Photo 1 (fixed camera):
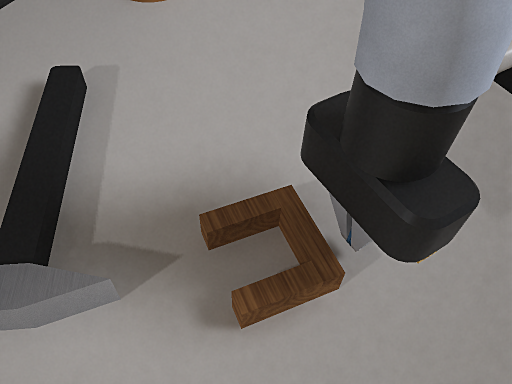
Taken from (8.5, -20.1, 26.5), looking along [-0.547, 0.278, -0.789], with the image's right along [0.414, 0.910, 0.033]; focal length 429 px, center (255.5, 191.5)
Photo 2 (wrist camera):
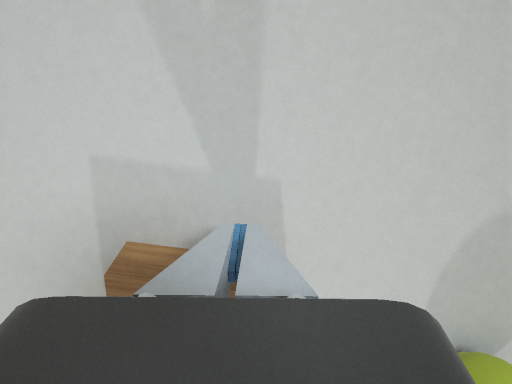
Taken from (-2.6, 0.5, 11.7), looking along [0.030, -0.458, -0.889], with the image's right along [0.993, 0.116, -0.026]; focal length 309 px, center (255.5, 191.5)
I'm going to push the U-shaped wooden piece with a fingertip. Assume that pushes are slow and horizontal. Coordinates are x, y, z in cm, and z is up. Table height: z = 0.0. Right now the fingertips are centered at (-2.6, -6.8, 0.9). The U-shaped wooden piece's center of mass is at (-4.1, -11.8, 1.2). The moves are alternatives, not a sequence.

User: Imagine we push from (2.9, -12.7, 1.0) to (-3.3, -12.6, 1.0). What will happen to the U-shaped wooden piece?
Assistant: It slides, and turns clockwise by about 5° (seen from above).

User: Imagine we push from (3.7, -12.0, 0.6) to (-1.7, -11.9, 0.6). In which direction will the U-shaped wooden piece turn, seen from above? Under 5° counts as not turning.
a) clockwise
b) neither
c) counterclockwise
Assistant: b

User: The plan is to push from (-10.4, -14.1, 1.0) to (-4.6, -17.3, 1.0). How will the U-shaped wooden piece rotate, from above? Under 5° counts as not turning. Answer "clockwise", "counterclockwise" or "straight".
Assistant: counterclockwise
